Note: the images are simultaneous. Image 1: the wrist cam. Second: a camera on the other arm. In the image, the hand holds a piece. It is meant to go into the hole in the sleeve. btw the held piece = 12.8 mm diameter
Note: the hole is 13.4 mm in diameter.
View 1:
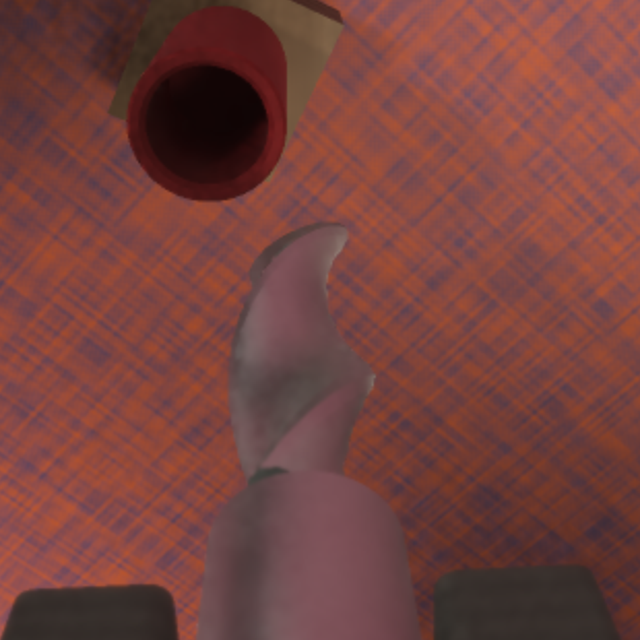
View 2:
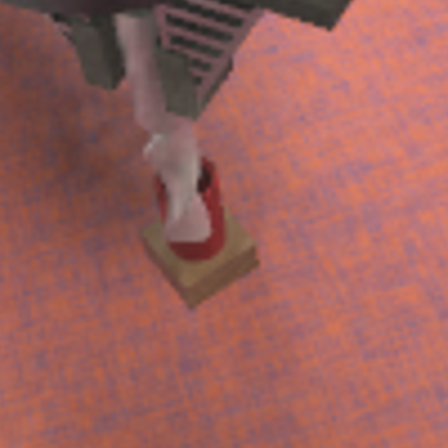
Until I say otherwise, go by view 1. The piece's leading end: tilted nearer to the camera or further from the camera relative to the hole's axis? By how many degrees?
further, 0.6°

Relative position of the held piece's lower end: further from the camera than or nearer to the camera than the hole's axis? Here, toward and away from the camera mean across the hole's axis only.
further

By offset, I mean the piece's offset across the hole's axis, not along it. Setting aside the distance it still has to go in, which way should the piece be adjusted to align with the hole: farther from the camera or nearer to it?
Nearer

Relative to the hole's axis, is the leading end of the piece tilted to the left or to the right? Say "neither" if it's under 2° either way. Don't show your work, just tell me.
neither

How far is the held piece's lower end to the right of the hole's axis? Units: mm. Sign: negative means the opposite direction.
11.5
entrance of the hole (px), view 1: x=206, y=127
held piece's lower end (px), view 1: x=298, y=254
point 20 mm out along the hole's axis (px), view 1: x=187, y=190
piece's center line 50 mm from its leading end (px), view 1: x=306, y=566
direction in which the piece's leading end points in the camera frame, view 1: [-0.02, -0.37, 0.93]
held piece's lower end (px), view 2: x=187, y=233
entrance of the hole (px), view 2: x=185, y=178
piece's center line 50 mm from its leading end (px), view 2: x=162, y=108
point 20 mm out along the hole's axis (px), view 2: x=176, y=131
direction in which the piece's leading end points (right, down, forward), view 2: [0.00, 0.47, 0.88]
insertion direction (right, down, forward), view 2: [0.01, 0.46, 0.89]
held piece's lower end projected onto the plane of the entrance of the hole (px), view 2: x=187, y=233
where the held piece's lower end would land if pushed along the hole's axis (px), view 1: x=298, y=254

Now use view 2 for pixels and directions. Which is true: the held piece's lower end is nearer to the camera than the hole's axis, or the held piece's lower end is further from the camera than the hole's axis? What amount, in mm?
nearer, 17.7 mm

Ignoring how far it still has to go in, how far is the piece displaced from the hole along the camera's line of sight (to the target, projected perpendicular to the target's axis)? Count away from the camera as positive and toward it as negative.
-17.7 mm
